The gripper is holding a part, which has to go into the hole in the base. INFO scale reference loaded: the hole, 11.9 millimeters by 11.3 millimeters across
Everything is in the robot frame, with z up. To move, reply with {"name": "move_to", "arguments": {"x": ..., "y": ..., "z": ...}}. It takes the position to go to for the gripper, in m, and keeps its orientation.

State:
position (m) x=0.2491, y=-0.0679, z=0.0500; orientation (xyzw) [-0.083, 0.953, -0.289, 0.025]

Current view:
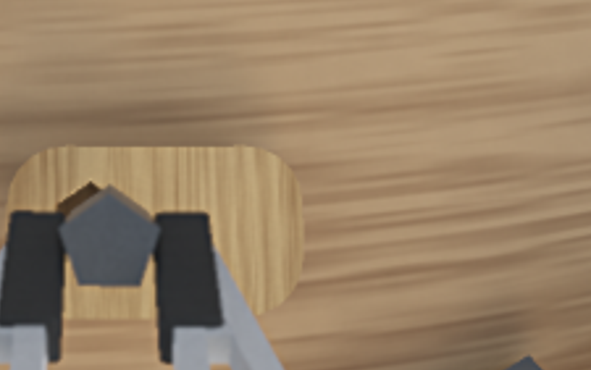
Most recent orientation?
[-0.083, 0.953, -0.289, 0.025]
